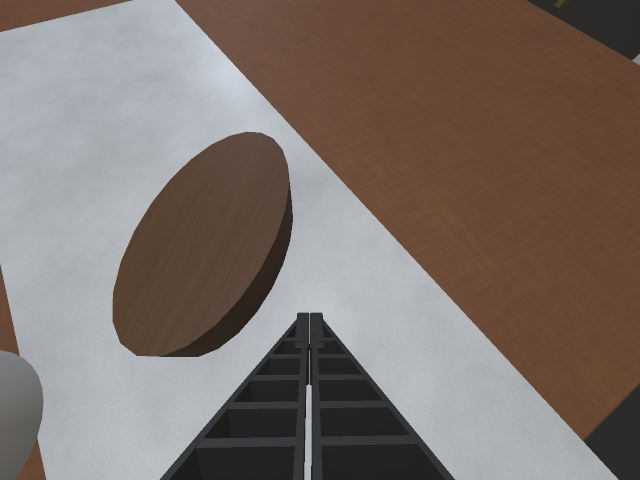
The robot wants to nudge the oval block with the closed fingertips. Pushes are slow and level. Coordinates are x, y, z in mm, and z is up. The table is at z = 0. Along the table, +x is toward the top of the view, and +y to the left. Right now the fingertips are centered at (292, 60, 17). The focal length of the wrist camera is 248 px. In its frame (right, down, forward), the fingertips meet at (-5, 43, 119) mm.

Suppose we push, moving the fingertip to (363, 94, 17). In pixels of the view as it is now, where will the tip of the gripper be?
(255, 202)

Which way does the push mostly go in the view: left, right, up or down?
up

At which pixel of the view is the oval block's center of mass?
(224, 236)

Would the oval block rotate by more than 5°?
Yes.
